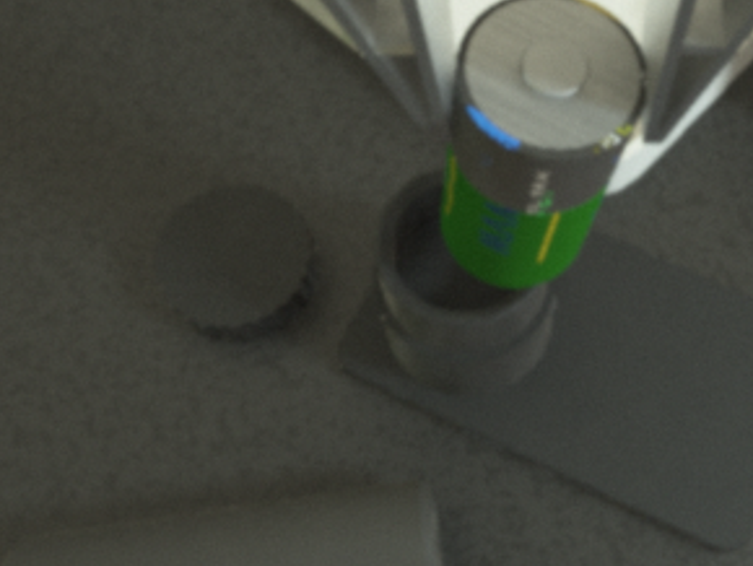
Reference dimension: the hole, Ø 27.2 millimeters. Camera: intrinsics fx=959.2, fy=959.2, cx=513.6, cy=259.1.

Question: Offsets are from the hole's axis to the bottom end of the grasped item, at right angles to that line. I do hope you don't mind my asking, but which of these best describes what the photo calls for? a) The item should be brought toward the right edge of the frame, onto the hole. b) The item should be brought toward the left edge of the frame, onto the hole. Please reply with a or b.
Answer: b
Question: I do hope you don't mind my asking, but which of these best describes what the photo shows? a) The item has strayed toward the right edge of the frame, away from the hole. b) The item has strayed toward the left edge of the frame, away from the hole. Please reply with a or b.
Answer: a
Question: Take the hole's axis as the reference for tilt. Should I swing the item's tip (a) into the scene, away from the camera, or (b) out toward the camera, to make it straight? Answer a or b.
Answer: b
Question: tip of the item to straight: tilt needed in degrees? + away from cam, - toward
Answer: -2°
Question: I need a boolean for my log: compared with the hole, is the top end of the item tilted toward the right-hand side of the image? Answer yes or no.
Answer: yes
